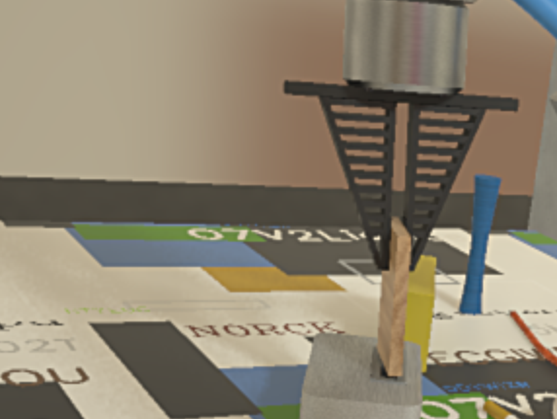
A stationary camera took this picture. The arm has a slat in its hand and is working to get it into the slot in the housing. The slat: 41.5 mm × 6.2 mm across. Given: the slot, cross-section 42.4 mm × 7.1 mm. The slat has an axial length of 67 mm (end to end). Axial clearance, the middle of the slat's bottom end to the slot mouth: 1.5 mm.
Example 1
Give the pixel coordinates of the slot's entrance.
(388, 363)
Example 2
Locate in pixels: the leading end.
(389, 362)
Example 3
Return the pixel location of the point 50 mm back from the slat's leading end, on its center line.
(395, 262)
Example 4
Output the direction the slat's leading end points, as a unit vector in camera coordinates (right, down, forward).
[-0.11, 0.94, 0.32]
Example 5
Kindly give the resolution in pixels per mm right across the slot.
2.1
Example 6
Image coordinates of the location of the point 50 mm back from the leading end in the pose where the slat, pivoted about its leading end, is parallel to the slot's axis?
(400, 263)
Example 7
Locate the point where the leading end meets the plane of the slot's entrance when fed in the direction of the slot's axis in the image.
(388, 365)
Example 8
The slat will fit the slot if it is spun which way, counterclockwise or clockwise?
clockwise
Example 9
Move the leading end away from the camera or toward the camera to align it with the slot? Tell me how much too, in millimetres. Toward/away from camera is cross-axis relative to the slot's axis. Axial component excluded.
Hard to tell from this view: somewhere between 6.0 mm toward and 7.0 mm away. A closer look or another angle would help.
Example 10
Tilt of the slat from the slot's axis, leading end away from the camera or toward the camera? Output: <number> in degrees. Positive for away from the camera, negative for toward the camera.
0
